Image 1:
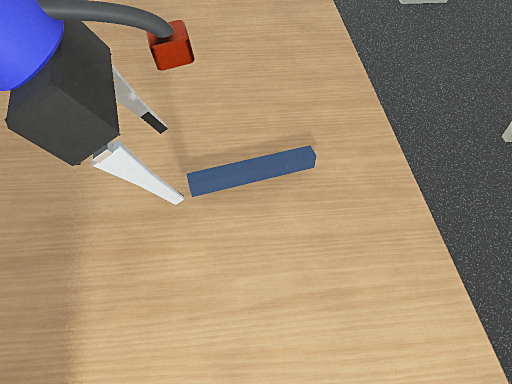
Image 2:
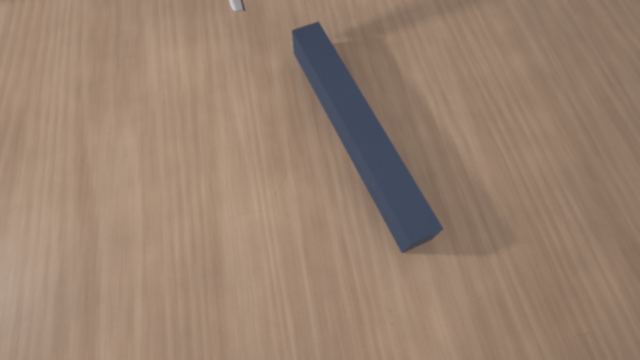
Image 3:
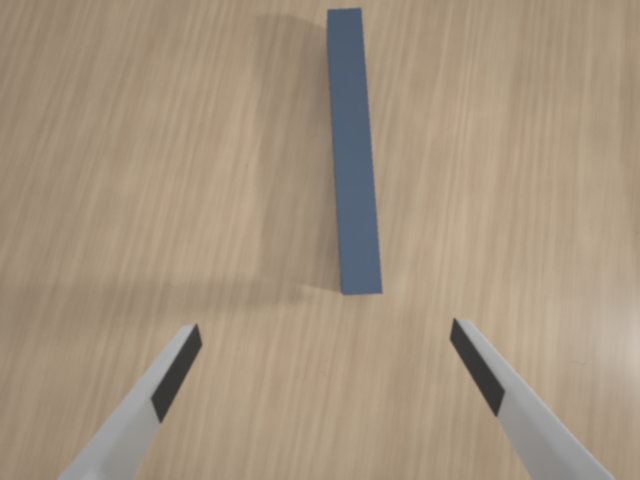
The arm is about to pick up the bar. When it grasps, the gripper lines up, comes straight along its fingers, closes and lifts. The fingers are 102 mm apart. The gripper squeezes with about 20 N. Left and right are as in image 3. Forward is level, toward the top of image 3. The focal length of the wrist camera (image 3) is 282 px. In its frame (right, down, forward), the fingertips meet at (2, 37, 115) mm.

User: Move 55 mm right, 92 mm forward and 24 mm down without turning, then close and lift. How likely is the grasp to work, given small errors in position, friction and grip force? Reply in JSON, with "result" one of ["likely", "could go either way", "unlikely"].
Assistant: {"result": "could go either way"}

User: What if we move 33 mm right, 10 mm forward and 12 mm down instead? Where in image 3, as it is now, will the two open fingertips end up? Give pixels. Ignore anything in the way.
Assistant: (284, 305) and (511, 299)

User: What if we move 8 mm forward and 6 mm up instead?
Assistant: (194, 315) and (457, 308)
